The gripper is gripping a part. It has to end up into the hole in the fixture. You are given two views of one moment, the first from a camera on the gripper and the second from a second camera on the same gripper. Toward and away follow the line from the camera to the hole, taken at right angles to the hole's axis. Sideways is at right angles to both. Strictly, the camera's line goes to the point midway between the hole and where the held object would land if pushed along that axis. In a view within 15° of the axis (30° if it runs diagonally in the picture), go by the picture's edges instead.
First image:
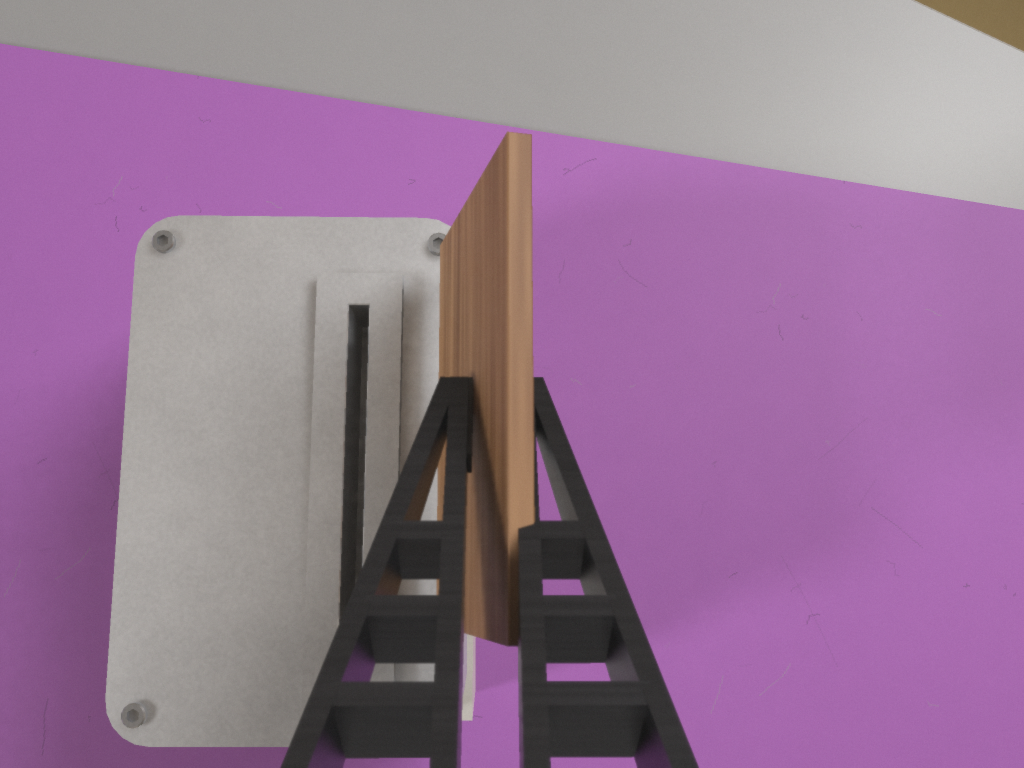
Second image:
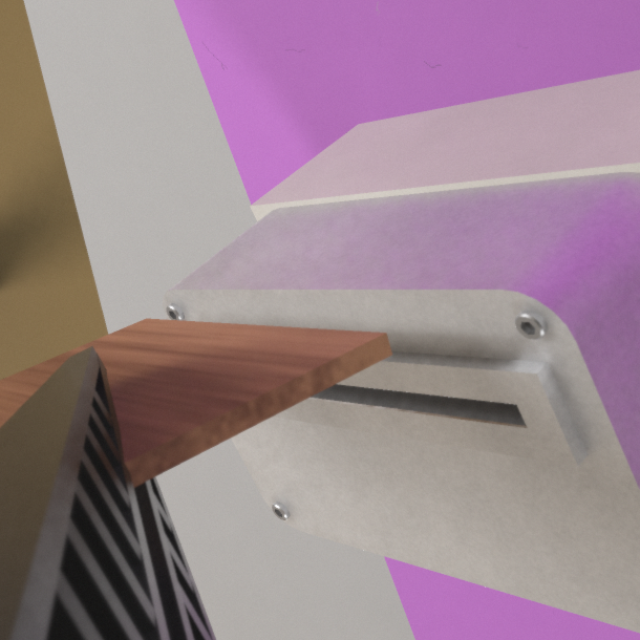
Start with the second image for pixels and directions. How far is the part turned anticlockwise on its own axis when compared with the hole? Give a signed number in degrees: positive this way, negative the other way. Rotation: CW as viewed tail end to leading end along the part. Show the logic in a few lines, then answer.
Across its leading end, its midline runs from [247, 324] to [253, 342]
Matched to the hole, that would run from [247, 324] to [253, 342]
So it's rolled about 0°
So: 0
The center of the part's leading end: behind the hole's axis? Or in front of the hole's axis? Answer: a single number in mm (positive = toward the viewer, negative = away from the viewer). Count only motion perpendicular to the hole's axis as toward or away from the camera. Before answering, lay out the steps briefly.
Leading end at [250, 333], hole at [354, 395]
Gap along the axis ≈ 7.0 mm
Pushed straight in, it lands at [276, 311]
Its miss has a component of 0.8 px away from the viewer
Scale that way ≈ 3.0 px/mm
Offset = 0.8 / 3.0 = 0.3 mm
So: -0.3
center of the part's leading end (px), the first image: [447, 428]
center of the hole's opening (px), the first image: [353, 485]
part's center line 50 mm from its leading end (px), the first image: [520, 376]
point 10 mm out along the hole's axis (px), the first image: [345, 482]
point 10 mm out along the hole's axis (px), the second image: [318, 429]
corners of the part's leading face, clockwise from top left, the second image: [147, 318], [387, 332], [393, 354], [151, 334]
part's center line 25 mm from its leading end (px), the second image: [135, 386]
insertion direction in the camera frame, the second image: [0.73, -0.52, 0.45]
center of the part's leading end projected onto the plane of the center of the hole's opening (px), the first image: [449, 433]
